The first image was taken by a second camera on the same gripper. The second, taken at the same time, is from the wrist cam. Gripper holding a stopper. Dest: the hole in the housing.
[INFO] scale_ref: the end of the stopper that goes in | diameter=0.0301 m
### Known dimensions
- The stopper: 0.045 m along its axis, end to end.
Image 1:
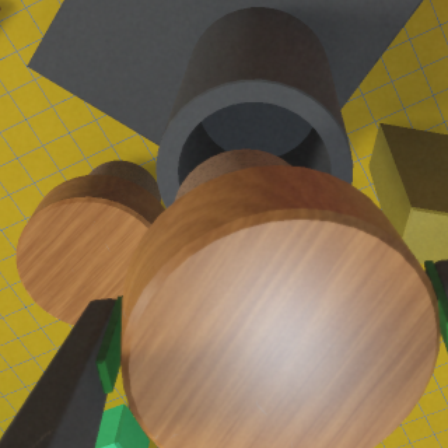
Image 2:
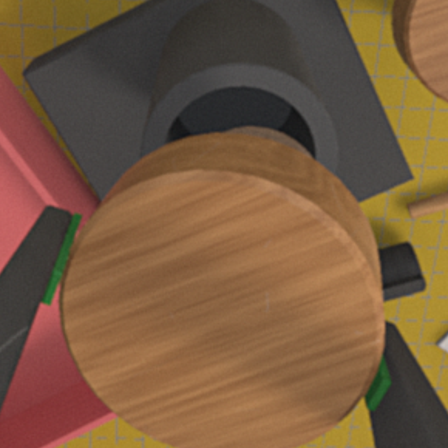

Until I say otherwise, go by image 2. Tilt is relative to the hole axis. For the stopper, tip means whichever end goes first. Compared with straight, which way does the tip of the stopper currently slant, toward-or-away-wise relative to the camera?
Away from the camera
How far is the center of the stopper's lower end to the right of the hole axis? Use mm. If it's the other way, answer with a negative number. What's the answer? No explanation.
2
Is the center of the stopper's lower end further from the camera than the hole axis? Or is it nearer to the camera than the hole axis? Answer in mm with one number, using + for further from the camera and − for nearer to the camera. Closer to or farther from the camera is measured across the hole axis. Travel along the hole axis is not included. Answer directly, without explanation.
0
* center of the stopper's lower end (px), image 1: [242, 214]
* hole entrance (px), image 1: [254, 174]
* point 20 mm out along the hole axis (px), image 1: [252, 221]
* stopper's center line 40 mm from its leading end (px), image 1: [281, 339]
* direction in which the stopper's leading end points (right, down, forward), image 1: [-0.16, -0.37, 0.92]
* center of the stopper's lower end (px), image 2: [253, 193]
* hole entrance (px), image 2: [239, 159]
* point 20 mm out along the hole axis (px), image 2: [242, 203]
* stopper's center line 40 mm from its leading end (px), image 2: [220, 308]
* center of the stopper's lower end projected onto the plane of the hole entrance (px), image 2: [249, 160]
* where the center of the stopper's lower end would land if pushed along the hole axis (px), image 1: [245, 179]
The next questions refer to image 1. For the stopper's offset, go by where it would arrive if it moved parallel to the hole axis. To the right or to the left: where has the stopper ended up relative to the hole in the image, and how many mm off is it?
To the left, 2 mm
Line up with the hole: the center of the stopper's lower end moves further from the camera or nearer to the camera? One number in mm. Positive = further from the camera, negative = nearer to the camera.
-1
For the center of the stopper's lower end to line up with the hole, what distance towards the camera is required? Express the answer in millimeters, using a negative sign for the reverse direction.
1
